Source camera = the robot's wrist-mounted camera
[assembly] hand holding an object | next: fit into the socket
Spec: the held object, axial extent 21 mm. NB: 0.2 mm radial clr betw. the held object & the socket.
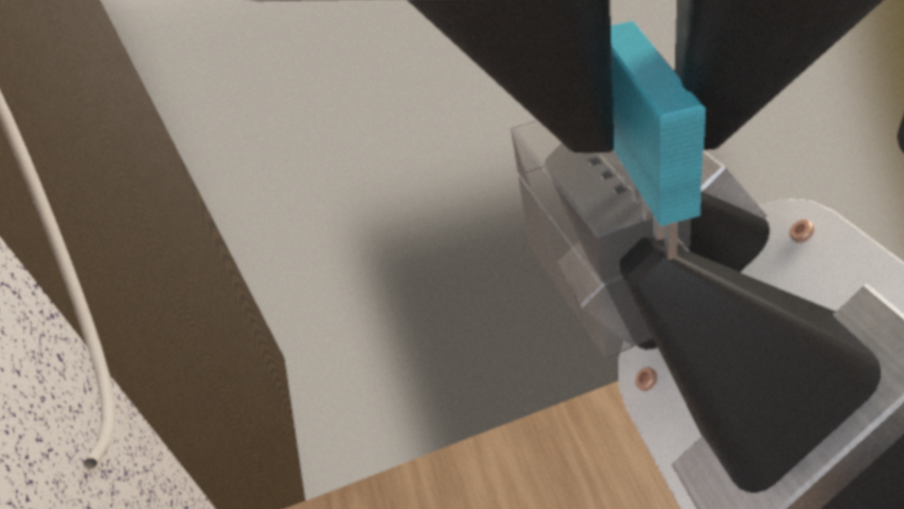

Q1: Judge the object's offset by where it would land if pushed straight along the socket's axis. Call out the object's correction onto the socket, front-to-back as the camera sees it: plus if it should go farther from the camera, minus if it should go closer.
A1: +12.8 mm
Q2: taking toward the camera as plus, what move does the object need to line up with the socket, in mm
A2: -12.8 mm
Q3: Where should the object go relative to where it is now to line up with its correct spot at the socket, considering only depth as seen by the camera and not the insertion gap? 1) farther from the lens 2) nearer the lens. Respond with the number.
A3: 1
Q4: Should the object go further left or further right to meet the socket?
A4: left
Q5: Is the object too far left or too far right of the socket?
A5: right
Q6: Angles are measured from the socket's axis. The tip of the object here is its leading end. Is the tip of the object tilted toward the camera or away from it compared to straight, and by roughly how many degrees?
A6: Away from the camera, 2°
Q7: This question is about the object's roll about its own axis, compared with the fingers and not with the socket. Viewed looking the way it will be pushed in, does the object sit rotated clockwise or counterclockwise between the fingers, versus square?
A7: counterclockwise
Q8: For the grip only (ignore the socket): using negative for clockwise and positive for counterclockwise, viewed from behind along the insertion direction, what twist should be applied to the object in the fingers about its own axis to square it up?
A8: -19°
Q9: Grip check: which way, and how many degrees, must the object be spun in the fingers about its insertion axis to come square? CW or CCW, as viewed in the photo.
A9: CW 19°
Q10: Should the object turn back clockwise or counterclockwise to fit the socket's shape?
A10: counterclockwise
